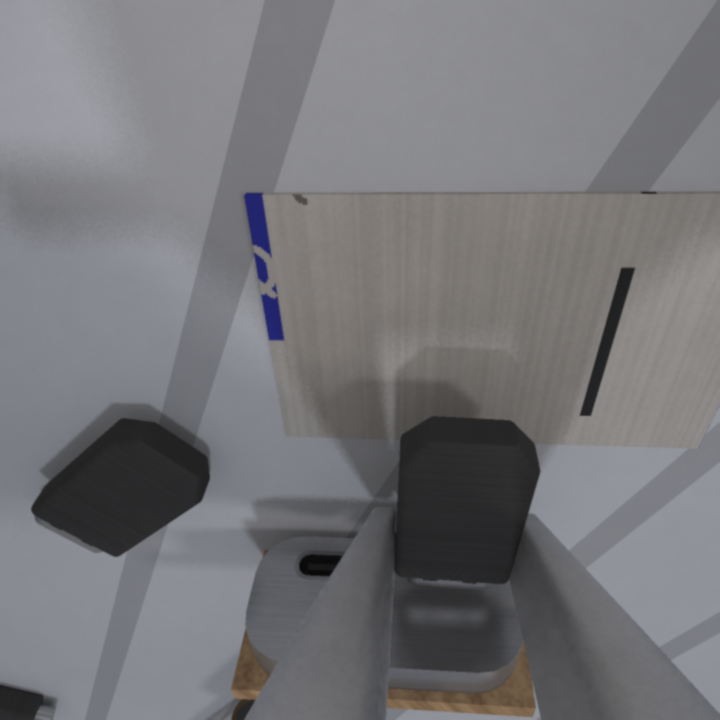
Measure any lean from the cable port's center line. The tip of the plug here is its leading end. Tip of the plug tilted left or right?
Left
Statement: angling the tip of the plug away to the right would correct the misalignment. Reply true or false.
true
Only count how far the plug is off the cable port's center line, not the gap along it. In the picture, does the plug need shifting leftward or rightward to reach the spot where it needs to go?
It needs shifting leftward.
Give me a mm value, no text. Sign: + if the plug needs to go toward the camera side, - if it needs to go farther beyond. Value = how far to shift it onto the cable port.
-5.5
